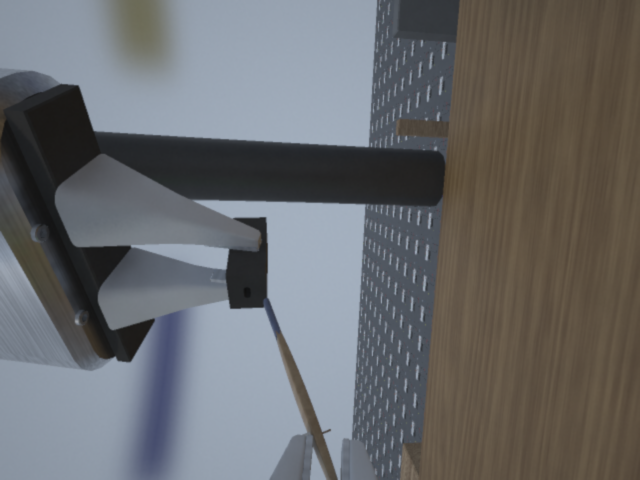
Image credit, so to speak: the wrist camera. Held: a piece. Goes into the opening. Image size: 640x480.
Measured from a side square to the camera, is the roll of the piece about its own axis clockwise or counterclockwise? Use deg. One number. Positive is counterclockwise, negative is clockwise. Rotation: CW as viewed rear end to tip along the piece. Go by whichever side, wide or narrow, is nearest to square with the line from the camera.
-11
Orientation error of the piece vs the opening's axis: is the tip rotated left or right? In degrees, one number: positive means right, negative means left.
-17
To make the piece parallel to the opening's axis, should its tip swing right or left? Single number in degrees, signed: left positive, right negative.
-17
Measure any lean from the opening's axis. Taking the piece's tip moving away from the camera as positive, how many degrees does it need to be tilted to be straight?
6°
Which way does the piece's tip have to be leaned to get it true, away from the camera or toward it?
Away
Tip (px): [266, 302]
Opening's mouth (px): [247, 292]
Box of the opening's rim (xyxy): [243, 287, 251, 297]
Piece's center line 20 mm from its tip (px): [288, 362]
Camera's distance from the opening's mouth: 11.7 cm
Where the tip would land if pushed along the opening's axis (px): [266, 294]
